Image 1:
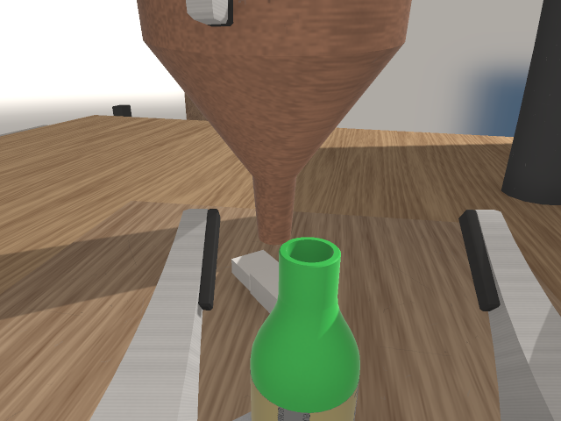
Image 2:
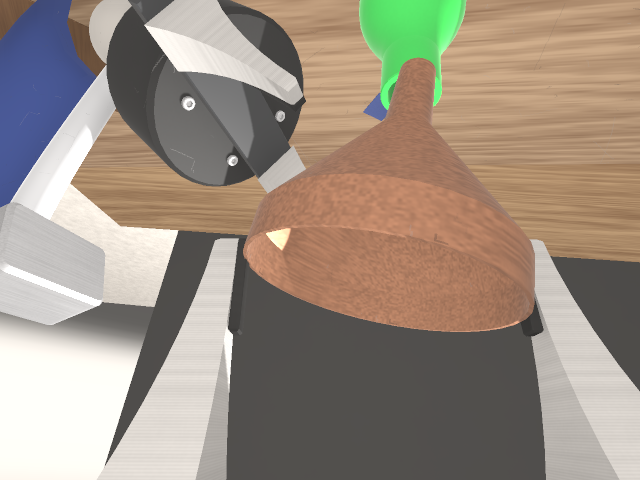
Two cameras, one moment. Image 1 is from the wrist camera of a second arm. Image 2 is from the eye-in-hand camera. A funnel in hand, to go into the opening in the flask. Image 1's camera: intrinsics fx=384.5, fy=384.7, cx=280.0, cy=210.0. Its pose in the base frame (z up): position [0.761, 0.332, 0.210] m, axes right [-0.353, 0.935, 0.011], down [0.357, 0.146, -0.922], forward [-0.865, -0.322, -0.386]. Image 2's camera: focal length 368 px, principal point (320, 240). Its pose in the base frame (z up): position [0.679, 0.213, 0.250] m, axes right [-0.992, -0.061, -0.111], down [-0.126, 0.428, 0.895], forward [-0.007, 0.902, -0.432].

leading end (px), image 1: (274, 235)
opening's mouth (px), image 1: (309, 250)
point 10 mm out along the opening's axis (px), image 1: (311, 222)
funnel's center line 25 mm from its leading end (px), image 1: (274, 165)
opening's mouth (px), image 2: (410, 95)
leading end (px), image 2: (417, 73)
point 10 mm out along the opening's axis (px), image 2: (410, 117)
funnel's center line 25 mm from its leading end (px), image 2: (405, 137)
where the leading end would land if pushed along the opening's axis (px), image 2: (417, 64)
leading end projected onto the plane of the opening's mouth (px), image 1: (274, 245)
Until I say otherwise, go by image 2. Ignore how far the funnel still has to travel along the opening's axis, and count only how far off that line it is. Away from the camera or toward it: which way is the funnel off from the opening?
toward
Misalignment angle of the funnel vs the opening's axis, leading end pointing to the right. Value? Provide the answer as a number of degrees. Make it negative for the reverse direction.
8
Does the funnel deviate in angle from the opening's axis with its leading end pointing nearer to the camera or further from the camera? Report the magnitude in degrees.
0°
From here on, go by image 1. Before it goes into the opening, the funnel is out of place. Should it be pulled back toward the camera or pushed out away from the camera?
Pulled back
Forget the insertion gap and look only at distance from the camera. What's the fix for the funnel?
Move it toward the camera.
